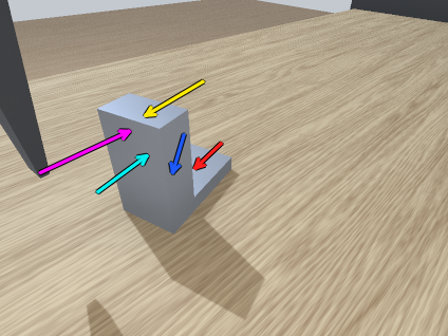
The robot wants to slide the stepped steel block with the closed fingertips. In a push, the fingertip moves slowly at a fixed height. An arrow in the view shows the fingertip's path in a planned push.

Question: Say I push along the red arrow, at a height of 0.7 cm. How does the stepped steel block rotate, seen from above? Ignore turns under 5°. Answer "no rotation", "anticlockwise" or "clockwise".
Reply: no rotation
